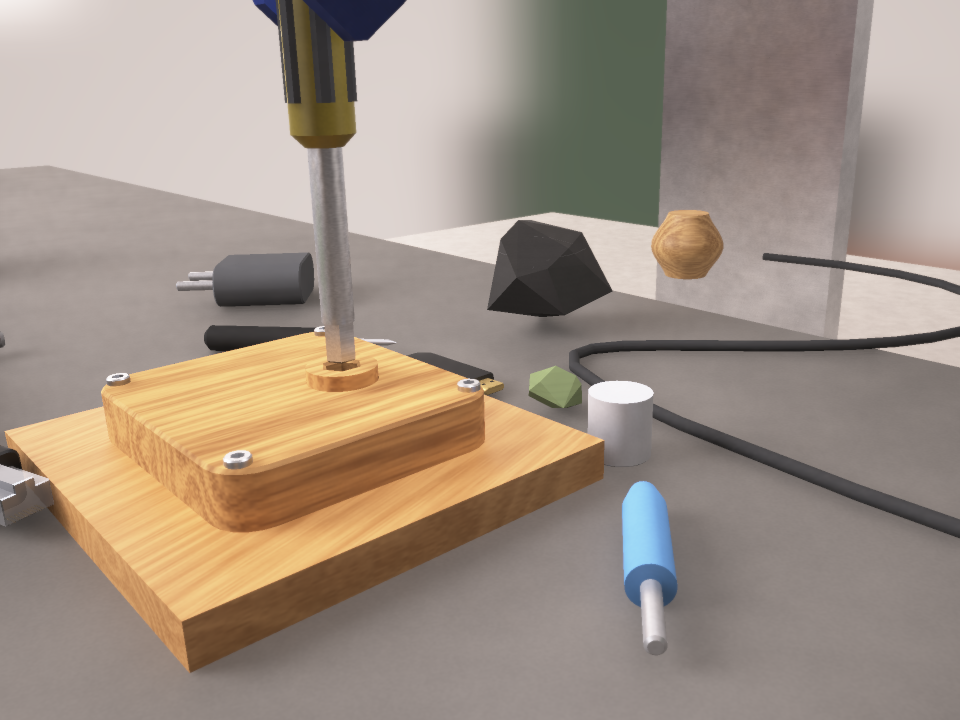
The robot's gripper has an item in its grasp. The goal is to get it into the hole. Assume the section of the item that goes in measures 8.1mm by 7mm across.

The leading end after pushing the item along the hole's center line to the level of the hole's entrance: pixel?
(341, 364)
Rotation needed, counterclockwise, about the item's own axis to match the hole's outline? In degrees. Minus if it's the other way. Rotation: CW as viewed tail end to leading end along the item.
0
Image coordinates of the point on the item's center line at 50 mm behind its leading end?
(325, 155)
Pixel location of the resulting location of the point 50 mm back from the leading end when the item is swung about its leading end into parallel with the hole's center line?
(325, 155)
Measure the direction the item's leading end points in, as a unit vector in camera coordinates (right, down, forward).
[0.02, 0.95, 0.31]
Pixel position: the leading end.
(341, 359)
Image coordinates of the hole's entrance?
(341, 364)
